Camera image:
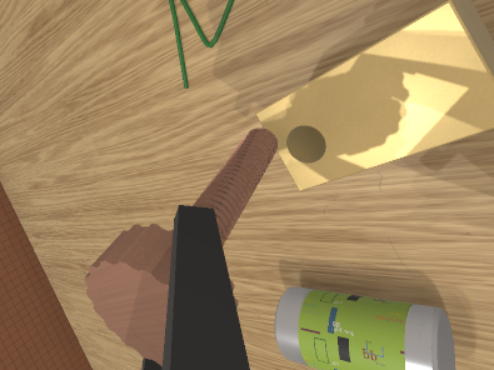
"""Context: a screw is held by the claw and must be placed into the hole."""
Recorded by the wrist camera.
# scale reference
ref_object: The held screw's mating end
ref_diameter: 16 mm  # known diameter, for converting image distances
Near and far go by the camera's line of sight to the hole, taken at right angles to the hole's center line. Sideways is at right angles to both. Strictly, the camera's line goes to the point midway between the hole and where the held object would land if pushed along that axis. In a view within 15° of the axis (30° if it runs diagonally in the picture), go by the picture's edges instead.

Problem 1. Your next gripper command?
Swing the screw's back end 11.6° toward the top of the picture and 4.0° to the far side, pivoting on its tip. Shift the screw 12.6 mm toward the bottom of the picture and 14.0 mm to the near side. Then slide it straight in.
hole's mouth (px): [305, 144]
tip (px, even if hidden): [261, 142]
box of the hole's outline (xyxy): [286, 125, 325, 163]
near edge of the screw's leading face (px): [272, 133]
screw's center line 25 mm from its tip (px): [243, 169]
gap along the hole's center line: 4.3 mm
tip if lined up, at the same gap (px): [301, 147]
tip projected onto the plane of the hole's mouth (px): [265, 139]
